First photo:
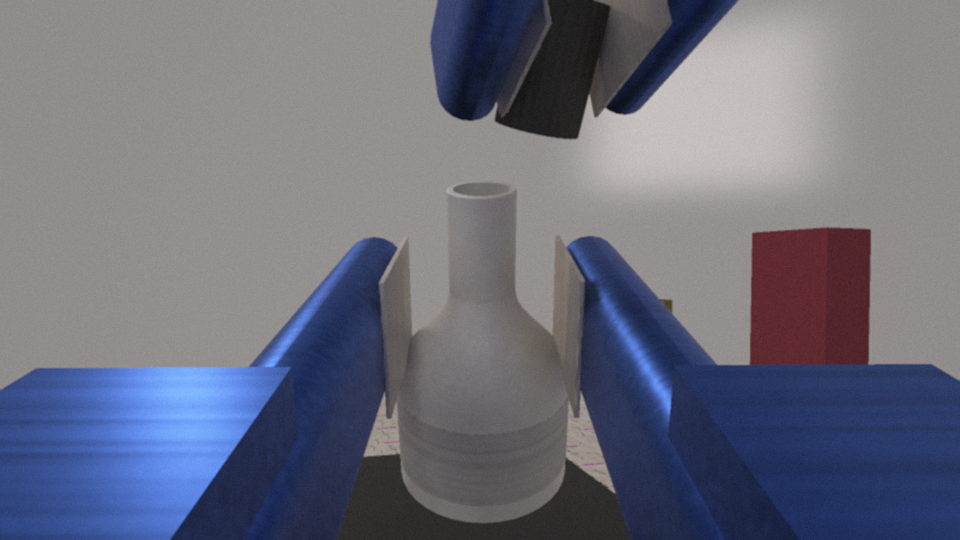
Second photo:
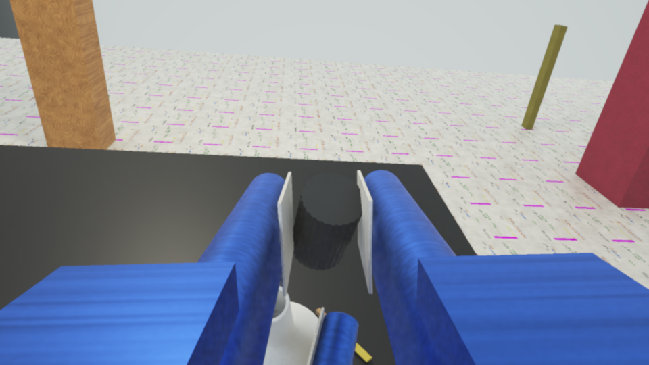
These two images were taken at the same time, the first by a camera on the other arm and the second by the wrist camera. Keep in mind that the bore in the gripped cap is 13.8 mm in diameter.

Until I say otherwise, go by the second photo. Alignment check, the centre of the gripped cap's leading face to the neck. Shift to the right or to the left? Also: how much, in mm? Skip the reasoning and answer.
Left, 17.3 mm

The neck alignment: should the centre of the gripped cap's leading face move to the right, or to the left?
Left
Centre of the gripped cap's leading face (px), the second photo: (318, 244)
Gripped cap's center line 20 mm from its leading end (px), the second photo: (330, 207)
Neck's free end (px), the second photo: (268, 302)
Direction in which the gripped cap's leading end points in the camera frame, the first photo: [-0.19, 0.92, 0.35]

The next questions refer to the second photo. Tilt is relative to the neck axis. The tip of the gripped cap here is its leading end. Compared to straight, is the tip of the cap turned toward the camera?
No
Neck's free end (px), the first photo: (481, 188)
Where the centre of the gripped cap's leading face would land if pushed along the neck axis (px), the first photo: (535, 167)
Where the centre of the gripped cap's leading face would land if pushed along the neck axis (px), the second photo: (318, 258)

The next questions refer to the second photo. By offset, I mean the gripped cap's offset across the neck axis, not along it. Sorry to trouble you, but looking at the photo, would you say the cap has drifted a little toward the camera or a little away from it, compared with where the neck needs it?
away
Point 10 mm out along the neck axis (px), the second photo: (264, 287)

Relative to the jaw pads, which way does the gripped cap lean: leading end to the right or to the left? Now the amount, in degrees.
Left, 11°
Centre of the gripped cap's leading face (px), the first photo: (536, 128)
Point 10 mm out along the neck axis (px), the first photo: (481, 132)

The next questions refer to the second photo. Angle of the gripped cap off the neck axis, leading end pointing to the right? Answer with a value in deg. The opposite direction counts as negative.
-10

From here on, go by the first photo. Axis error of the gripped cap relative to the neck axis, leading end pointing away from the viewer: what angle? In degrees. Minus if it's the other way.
-1
